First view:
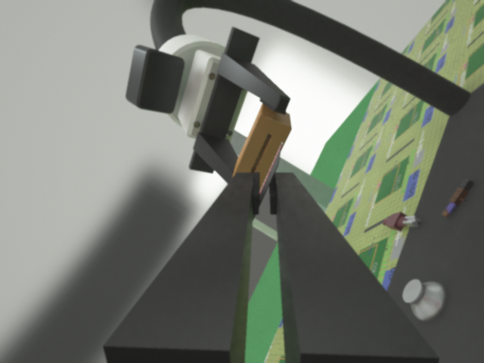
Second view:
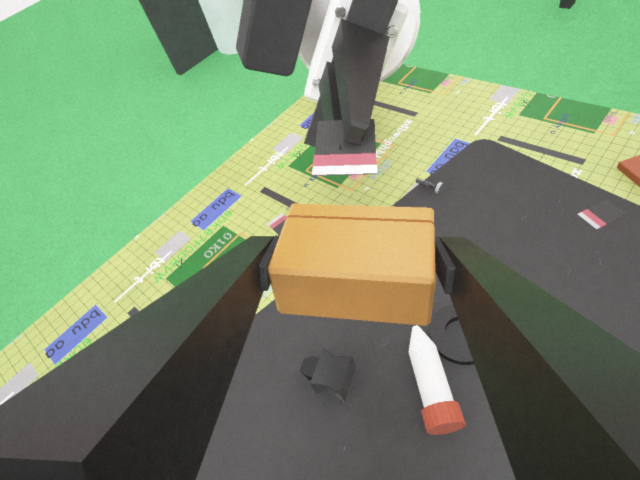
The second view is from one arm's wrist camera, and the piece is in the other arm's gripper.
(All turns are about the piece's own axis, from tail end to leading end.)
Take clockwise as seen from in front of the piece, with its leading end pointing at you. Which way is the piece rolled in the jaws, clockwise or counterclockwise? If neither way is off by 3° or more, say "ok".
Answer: Counterclockwise
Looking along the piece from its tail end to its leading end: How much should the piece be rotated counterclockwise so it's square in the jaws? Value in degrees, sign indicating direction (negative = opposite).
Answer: +23
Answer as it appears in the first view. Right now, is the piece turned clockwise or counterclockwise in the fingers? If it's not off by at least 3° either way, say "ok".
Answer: Clockwise
